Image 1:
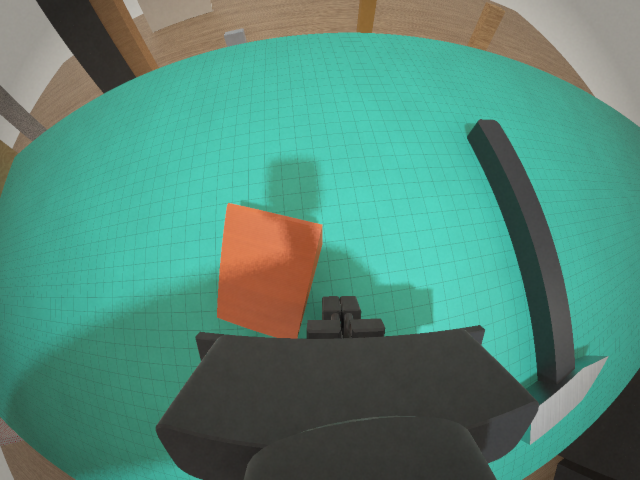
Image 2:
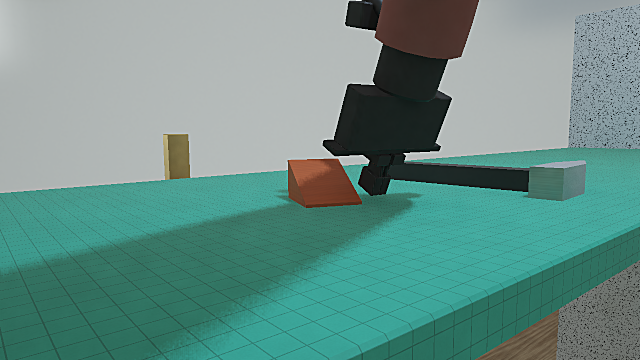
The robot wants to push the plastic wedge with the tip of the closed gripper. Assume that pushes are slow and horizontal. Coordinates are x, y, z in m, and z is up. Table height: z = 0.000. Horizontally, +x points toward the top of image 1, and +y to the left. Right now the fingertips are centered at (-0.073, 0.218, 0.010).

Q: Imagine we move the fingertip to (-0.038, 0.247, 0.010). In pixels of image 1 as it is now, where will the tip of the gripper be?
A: (290, 256)

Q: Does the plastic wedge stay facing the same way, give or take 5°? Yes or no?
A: No
